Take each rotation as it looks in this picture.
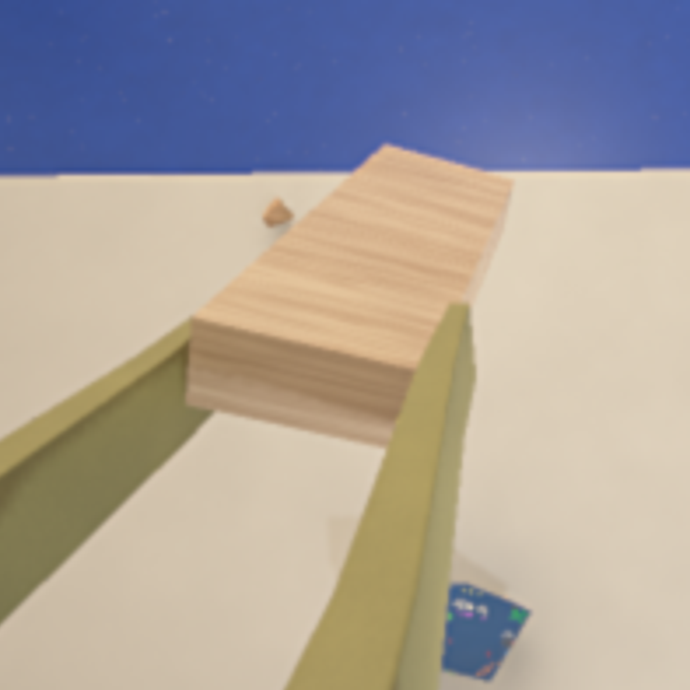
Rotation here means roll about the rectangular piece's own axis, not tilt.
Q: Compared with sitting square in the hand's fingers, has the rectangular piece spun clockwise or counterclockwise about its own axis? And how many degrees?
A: clockwise, 16 degrees

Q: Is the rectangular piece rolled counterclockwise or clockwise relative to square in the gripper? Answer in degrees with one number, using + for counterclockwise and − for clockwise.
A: -16
